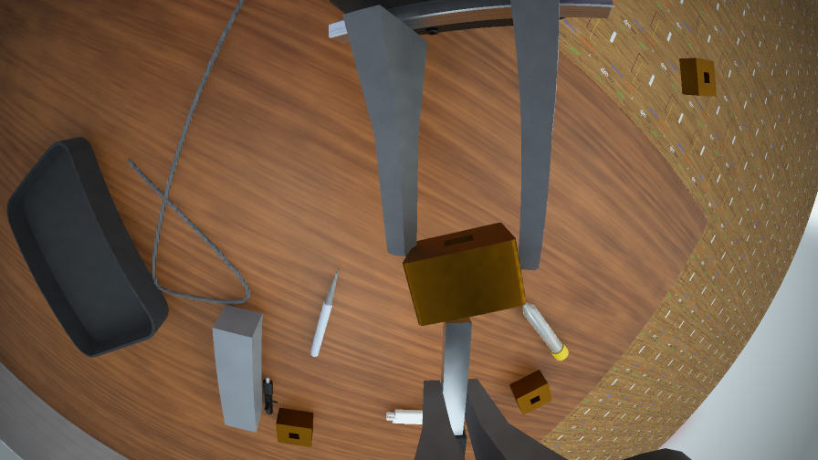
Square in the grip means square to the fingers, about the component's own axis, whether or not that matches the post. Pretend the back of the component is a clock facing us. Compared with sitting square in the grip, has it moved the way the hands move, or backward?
It has moved backward, 17°.
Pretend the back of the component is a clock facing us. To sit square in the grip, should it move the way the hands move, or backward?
It should move the way the hands move, 17°.
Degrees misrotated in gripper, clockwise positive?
-17°
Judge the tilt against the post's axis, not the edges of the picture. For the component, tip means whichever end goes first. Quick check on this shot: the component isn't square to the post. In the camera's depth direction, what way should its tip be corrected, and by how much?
Toward the camera, 4°
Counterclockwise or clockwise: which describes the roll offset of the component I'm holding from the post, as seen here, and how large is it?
Clockwise, 8°.
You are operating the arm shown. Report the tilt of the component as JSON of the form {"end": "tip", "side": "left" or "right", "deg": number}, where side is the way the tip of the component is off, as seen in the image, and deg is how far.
{"end": "tip", "side": "right", "deg": 14}
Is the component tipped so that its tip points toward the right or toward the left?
Its tip points toward the right.
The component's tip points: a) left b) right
b
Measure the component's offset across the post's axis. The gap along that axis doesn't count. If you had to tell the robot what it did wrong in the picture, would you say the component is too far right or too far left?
I'd say it's too far right.
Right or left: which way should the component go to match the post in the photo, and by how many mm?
Left, 4 mm
